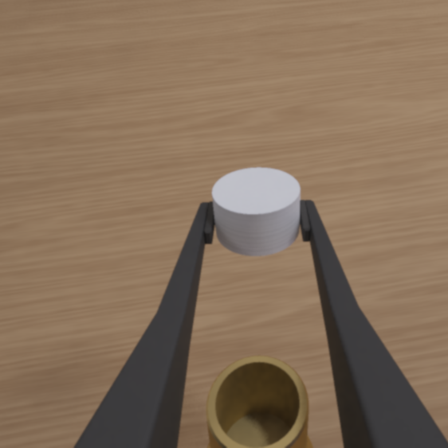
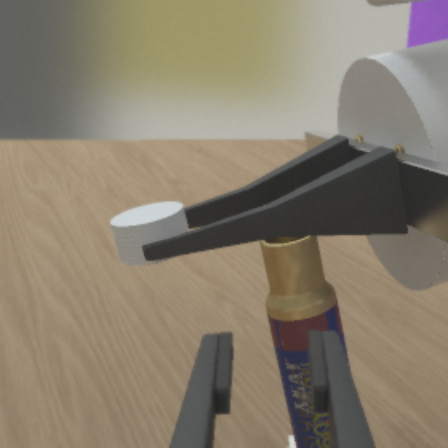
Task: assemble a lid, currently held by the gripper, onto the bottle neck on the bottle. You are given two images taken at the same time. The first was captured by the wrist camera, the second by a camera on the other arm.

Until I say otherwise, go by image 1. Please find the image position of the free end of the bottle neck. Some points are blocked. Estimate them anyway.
[257, 400]
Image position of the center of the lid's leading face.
[257, 228]
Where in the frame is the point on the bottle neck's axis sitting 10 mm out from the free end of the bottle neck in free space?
[256, 365]
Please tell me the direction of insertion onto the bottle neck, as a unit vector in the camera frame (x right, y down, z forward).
[0.00, 0.91, 0.42]
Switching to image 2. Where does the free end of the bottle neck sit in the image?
[287, 235]
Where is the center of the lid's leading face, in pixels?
[156, 252]
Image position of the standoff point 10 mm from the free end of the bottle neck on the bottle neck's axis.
[282, 208]
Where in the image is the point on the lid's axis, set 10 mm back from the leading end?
[149, 223]
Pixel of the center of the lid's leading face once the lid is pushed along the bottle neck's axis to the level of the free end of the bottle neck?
[161, 271]
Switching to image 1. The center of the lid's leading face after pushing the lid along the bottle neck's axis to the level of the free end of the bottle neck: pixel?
[258, 247]
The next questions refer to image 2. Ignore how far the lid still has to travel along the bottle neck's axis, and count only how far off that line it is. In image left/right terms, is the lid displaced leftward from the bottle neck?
Yes
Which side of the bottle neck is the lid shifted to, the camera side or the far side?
The camera side, 6.8 mm.
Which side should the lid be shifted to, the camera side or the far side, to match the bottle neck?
The far side, 6.8 mm.
